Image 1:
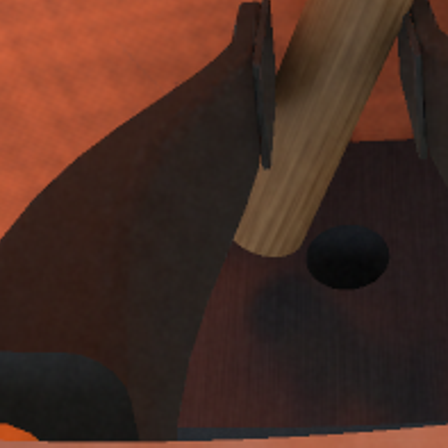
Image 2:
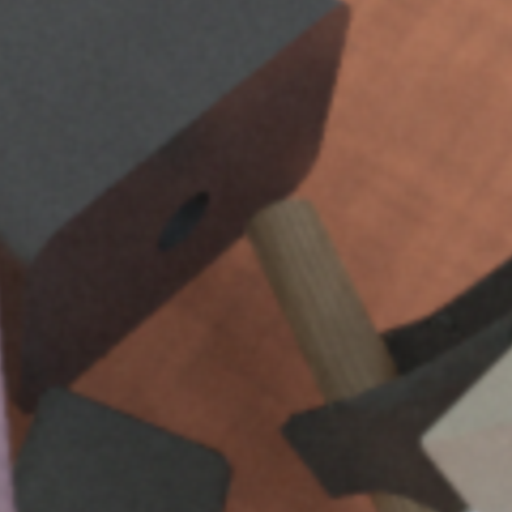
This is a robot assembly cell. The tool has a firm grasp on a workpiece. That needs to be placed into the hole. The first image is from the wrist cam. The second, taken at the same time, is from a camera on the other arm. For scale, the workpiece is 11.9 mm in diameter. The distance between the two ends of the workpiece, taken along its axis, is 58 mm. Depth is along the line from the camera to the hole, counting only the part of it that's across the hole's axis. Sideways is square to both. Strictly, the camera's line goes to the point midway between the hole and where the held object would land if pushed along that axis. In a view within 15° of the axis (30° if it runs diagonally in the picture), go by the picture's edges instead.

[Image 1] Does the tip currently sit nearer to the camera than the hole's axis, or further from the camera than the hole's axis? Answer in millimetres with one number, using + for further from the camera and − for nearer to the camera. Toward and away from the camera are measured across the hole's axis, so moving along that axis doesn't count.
0

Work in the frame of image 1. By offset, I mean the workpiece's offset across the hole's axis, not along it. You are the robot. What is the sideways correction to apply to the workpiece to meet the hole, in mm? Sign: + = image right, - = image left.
+11 mm

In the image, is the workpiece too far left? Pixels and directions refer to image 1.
Yes

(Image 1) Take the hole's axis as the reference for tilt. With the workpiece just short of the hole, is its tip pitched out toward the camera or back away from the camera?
Out toward the camera

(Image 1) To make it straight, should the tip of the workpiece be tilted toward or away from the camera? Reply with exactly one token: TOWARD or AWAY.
AWAY

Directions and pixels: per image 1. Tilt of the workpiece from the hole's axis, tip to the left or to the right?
Left

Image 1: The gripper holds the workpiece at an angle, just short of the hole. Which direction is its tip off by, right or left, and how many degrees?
Left, 24 degrees
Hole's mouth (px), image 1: [347, 256]
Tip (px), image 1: [263, 225]
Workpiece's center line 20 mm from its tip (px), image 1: [307, 122]
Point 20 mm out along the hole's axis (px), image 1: [337, 166]
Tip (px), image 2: [278, 217]
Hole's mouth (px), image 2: [183, 221]
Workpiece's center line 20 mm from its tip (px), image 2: [336, 335]
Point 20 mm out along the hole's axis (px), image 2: [279, 308]
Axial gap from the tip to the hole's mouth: 10 mm
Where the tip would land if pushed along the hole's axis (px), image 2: [231, 176]
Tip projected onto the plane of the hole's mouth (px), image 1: [271, 268]
